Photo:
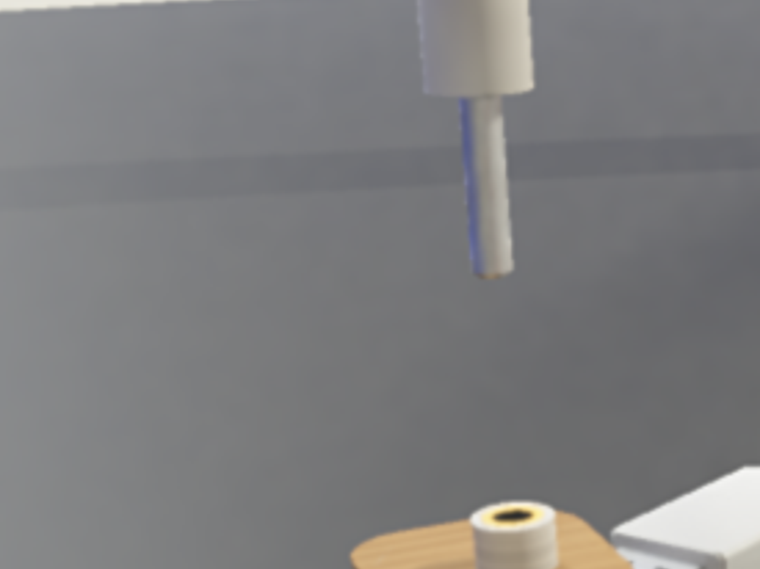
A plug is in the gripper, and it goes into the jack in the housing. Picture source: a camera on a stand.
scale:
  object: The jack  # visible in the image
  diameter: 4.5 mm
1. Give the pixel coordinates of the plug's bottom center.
(492, 276)
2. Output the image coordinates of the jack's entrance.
(512, 516)
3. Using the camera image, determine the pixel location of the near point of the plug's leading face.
(492, 278)
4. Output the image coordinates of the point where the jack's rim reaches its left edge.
(490, 518)
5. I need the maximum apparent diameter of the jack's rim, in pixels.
44
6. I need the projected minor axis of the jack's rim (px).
14
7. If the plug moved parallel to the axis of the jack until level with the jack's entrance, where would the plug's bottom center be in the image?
(513, 521)
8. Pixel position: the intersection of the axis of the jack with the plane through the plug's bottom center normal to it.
(491, 272)
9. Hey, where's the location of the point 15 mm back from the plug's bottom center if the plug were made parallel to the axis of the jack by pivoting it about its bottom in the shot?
(479, 121)
